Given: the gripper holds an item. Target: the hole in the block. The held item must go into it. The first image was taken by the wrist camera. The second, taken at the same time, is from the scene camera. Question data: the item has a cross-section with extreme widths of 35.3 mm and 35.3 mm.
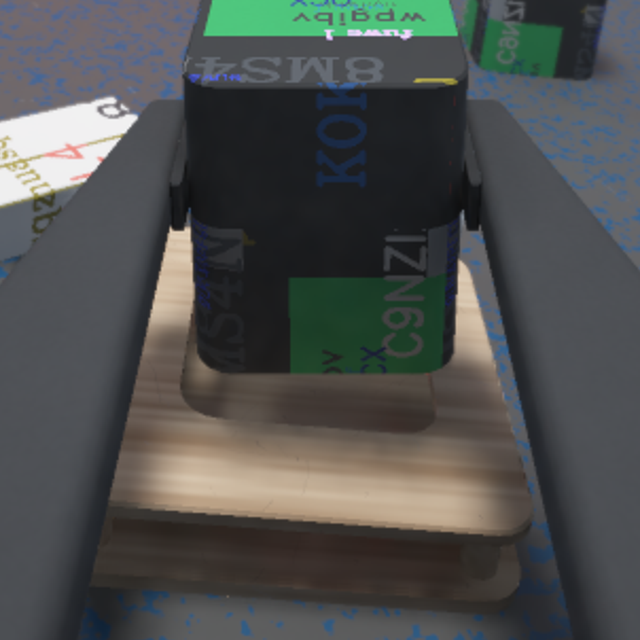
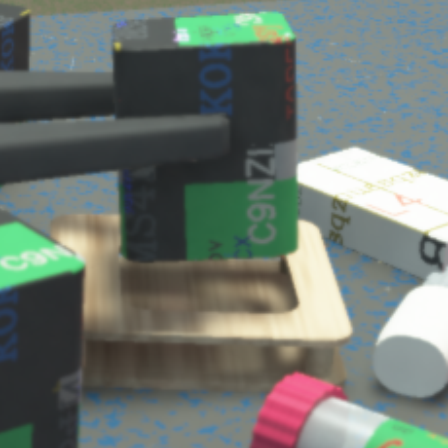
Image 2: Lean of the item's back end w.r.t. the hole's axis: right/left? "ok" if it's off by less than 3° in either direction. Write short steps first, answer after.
Lower end at (206, 236)
30 mm back along its center line: (202, 94)
If it were straight, that would be at (215, 99)
The difference has a component of 13.8 px left
At about 5.01 px/mm, that's 13.8 / 5.01 = 2.8 mm
Its back end leans asin(2.8 / 30) = 5° that way, so its lower end points right
Final answer: left

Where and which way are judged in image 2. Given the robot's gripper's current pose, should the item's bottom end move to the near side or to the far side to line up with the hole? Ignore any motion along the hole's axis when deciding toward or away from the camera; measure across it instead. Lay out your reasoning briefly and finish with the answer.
Image 2: lower end at (206, 236), hole at (205, 274)
Image 1: lower end at (325, 286), hole at (308, 338)
Let g be the gap along the axis, d the offset away from image 2's camera, and s the offset to the right in image 2
s ≈ -0.4 mm
In image 2 it looks 8.1 mm out along the axis: 0.91 g + 0.41 d = 8.1
In image 1 it looks 1.4 mm across the axis (right is positive): -1.0 d - 0.01 s = 1.4
Solving: g = 9.5 mm, d = -1.4 mm
Final answer: far side

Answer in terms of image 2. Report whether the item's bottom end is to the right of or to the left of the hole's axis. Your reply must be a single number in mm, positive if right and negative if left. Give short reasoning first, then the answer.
Lower end at (206, 236), hole at (205, 274)
Gap along the axis ≈ 9.5 mm
Pushed straight in, it lands at (203, 277)
Its miss has a component of 2.0 px left
Scale that way ≈ 4.81 px/mm
Offset = 2.0 / 4.81 = 0.4 mm
Final answer: -0.4

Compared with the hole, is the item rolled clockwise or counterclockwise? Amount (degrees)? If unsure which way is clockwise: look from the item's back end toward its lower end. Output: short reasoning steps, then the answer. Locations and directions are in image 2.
Across its lower end, its midline runs from (123, 239) to (290, 232)
Matched to the hole, that would run from (123, 240) to (290, 232)
So it's rolled about 1° clockwise
Final answer: 1° clockwise

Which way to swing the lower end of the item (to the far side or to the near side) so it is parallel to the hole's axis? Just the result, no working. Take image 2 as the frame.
far side
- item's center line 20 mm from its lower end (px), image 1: (325, 170)
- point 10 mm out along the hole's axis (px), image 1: (316, 280)
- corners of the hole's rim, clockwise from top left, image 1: (199, 257), (413, 277), (443, 437), (175, 415)
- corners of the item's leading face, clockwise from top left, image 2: (122, 217), (283, 210), (299, 256), (123, 263)
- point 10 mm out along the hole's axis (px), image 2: (208, 231)
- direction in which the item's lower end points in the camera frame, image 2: [0.08, 0.96, 0.28]
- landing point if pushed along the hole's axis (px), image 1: (317, 341)

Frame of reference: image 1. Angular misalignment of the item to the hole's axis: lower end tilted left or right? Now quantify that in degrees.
7° right

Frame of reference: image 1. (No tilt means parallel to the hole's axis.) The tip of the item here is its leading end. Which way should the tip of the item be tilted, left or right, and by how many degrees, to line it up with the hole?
Left, 7 degrees

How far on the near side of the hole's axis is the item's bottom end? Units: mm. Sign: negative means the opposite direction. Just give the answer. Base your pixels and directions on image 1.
0.4

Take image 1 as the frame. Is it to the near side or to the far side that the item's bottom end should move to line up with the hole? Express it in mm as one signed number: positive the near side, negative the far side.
-0.4
